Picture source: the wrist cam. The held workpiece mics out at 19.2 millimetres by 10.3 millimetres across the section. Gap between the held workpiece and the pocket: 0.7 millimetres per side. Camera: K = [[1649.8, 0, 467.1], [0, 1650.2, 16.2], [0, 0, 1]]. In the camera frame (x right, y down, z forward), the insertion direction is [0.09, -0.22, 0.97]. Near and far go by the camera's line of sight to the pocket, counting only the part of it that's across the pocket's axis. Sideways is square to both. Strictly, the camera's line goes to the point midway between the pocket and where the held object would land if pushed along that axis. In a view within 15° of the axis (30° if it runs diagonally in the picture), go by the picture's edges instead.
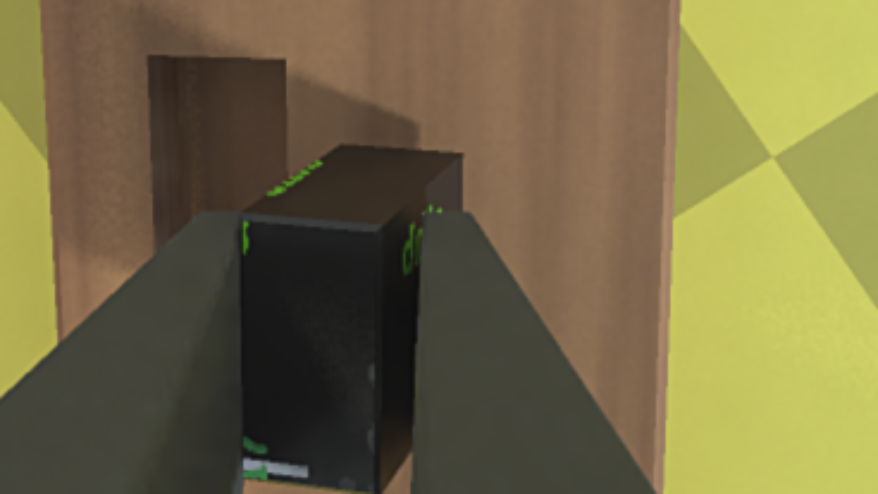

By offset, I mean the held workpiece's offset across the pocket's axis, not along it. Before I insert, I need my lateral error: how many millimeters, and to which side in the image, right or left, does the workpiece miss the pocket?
16.5 mm, right

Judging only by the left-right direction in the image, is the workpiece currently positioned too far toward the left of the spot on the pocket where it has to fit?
No

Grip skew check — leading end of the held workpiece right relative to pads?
yes

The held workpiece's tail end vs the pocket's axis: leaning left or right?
left

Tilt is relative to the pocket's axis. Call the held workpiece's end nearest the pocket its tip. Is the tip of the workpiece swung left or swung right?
It's swung right.

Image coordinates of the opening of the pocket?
(219, 176)

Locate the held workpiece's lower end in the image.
(401, 262)

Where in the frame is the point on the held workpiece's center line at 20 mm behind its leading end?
(322, 342)

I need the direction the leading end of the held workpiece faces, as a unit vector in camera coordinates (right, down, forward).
[0.24, -0.14, 0.96]

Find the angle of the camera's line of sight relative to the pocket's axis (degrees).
23°

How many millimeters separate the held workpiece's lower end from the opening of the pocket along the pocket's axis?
2.5 mm

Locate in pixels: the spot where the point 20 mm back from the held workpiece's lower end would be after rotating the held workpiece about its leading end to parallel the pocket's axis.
(363, 366)

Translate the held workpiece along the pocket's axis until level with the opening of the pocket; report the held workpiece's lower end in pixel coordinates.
(405, 251)
